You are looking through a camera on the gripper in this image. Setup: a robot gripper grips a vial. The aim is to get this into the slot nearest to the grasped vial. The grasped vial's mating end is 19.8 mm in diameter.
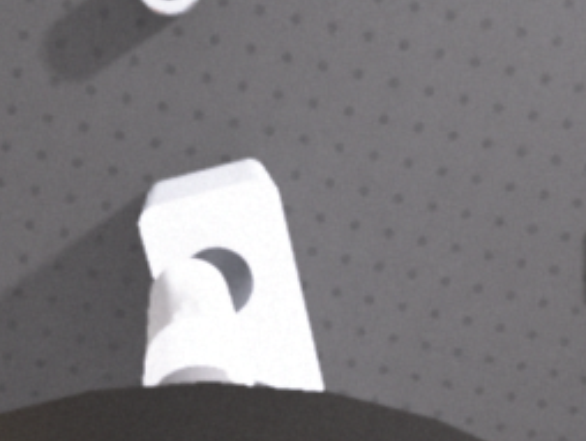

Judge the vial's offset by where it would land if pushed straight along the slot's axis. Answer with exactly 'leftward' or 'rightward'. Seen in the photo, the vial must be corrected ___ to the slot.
rightward
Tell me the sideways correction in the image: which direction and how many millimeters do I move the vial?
Right, 7.6 mm
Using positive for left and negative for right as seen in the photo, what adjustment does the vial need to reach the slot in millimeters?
-7.6 mm
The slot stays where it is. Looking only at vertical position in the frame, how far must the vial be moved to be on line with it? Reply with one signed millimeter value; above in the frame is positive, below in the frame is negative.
-1.7 mm
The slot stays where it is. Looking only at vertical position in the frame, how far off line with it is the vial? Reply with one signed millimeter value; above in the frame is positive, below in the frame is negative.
+1.7 mm
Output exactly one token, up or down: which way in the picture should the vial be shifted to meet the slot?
down
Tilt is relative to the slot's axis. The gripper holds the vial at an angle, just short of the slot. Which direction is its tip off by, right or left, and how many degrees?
Left, 2 degrees
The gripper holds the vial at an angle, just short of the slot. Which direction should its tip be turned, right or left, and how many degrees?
Right, 2 degrees
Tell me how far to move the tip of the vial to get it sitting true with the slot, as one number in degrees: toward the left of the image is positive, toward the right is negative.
-2°
